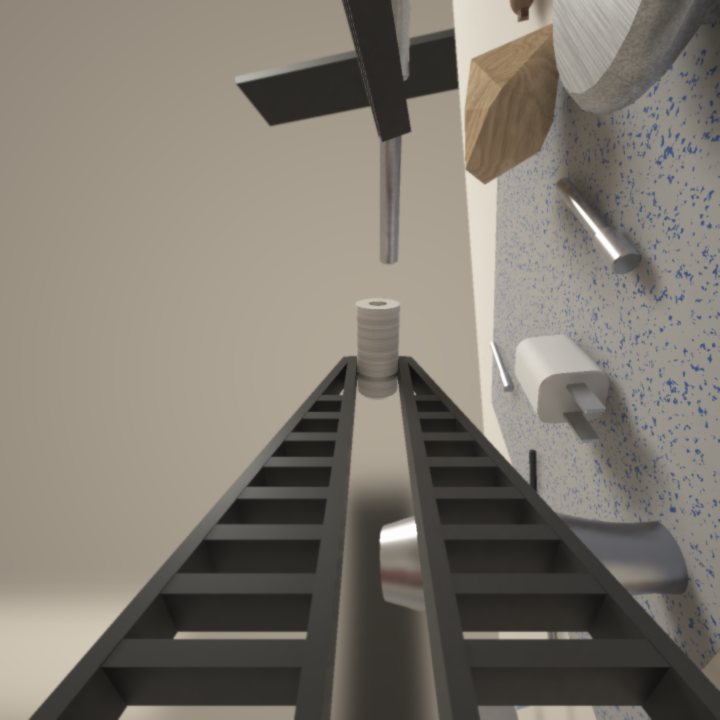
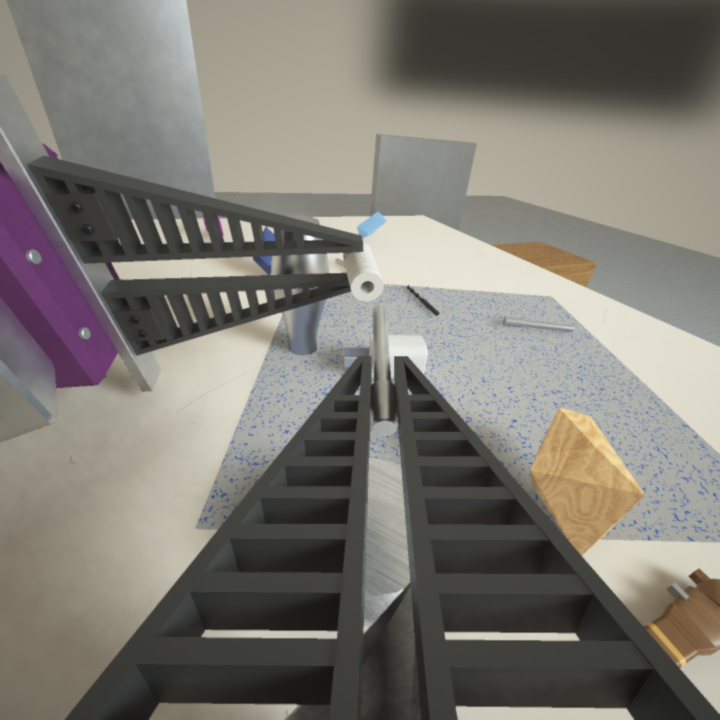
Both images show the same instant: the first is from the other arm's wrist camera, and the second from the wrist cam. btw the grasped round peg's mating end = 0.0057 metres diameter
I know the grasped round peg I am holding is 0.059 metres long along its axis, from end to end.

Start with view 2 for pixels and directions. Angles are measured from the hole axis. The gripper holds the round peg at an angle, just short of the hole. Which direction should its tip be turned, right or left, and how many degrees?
Left, 9 degrees
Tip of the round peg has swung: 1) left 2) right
2
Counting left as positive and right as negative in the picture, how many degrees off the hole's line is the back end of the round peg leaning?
9°
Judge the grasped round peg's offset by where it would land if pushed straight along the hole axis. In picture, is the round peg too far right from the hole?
Yes
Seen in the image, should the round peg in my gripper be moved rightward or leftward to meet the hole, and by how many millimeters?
Leftward, 1.8 mm
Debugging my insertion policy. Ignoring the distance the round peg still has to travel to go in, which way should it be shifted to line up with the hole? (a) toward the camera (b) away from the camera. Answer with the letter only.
a
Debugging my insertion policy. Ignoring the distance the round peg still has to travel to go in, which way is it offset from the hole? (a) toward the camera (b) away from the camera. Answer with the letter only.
b
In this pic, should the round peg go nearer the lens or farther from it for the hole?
Nearer
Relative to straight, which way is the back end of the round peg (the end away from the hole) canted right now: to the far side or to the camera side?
Camera side
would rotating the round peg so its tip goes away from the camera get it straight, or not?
no
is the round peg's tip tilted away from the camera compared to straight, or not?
yes
